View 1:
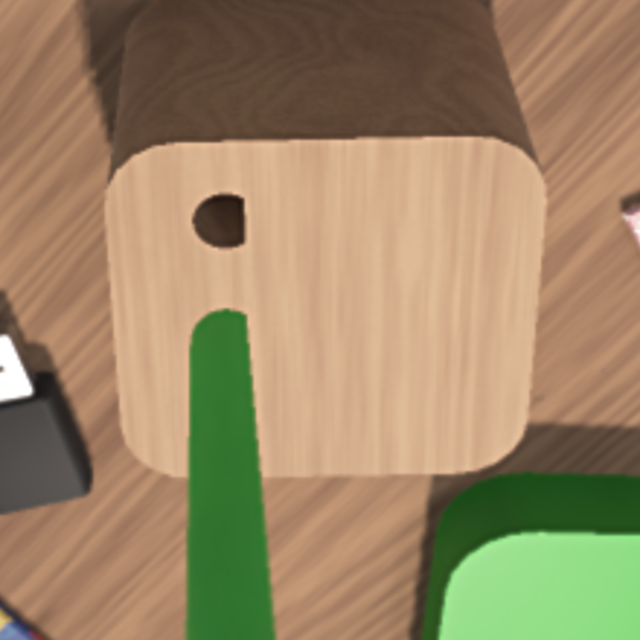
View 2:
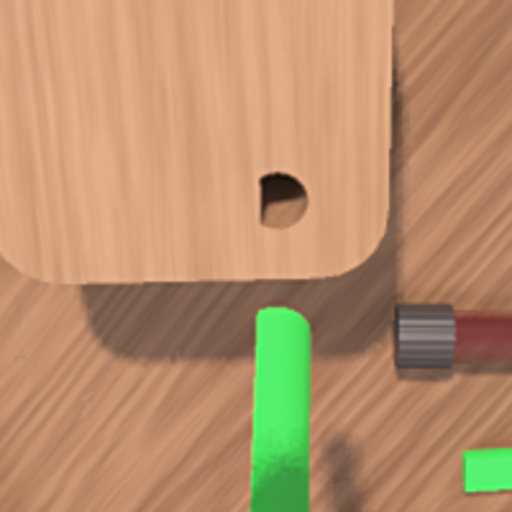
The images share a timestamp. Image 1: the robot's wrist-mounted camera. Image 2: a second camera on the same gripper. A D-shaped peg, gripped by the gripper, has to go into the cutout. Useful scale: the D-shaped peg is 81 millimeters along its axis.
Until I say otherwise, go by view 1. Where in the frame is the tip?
(226, 343)

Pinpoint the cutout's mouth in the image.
(225, 221)

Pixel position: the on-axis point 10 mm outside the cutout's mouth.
(225, 270)

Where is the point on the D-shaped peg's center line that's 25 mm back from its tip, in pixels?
(231, 444)

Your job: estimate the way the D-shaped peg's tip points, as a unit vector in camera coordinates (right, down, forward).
[-0.02, -0.20, 0.98]

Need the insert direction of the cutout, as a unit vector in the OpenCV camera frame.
[0.00, -0.49, 0.87]

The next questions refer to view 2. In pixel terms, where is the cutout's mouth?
(277, 201)

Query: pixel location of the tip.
(277, 332)

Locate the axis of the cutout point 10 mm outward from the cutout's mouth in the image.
(278, 230)

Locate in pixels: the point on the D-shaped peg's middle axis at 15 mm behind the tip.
(274, 434)

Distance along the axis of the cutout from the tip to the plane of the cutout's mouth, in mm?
28.8 mm

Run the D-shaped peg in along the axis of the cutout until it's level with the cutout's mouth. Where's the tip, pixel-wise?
(276, 232)

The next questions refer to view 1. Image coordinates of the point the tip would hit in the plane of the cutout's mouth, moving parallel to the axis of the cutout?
(227, 190)

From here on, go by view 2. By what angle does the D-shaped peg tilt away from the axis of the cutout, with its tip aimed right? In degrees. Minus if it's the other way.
1.4

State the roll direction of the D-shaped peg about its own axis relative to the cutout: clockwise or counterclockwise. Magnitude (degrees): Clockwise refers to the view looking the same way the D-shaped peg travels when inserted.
1.4° clockwise

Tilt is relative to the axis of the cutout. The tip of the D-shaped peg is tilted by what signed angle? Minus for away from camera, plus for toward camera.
+17.9°

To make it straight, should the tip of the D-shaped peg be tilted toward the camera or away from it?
The tip should be tilted 17.9° away from the camera.

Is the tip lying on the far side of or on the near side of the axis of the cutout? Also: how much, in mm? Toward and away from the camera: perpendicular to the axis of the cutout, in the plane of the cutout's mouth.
4.3 mm to the far side

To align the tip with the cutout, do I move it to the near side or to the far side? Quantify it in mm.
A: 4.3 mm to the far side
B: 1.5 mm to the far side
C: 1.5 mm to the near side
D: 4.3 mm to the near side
D
